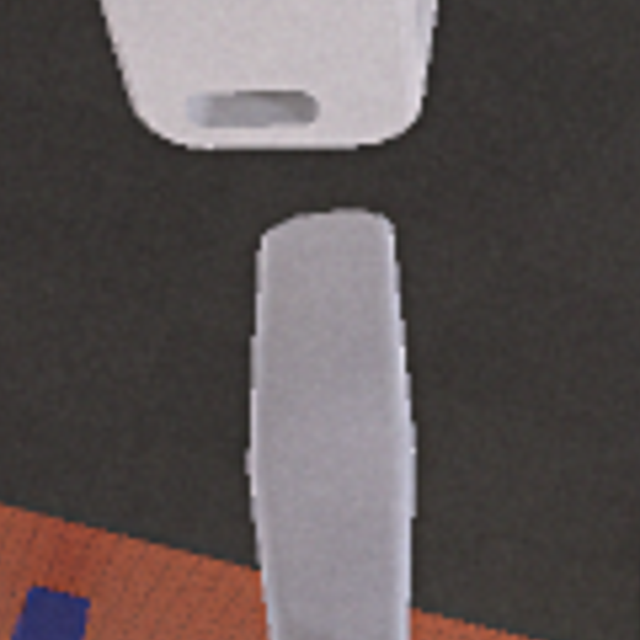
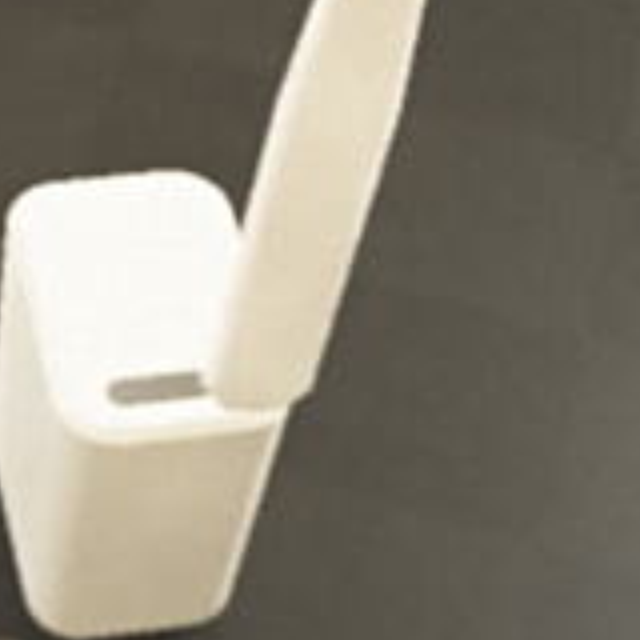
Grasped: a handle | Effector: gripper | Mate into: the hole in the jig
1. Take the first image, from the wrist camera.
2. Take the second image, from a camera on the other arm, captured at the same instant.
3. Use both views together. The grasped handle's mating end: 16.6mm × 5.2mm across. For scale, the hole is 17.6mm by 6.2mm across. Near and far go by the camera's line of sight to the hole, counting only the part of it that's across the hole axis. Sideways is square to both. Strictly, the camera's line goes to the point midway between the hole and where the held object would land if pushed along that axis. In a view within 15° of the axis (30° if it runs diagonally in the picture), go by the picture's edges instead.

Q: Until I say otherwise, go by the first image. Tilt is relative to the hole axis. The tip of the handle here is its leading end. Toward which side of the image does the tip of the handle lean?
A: Left

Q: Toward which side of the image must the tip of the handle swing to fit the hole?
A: Right

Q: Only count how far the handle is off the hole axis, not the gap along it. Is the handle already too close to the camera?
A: No

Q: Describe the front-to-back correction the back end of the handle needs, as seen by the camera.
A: Leaning away from the camera

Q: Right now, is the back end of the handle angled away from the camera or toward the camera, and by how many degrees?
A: Toward the camera, 21 degrees

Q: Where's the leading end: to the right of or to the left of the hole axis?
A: Right

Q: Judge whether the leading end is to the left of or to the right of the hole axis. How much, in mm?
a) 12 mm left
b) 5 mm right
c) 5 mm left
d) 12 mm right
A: d

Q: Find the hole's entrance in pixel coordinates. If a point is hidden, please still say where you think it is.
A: (250, 109)

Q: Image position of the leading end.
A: (326, 223)

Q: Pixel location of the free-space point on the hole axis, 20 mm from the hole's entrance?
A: (221, 229)

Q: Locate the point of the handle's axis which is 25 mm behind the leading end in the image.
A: (327, 333)

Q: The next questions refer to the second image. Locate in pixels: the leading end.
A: (248, 406)

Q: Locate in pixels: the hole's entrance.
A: (159, 388)

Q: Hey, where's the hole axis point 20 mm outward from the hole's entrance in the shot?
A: (178, 301)

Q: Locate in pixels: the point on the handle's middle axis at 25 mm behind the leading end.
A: (294, 254)

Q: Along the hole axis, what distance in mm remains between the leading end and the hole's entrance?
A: 9 mm

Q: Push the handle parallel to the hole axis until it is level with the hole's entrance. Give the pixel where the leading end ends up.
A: (238, 442)

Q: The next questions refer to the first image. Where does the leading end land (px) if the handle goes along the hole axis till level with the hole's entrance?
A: (335, 173)

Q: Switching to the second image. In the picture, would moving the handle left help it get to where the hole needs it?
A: Yes

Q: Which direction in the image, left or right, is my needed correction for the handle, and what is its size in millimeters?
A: Left, 14 mm
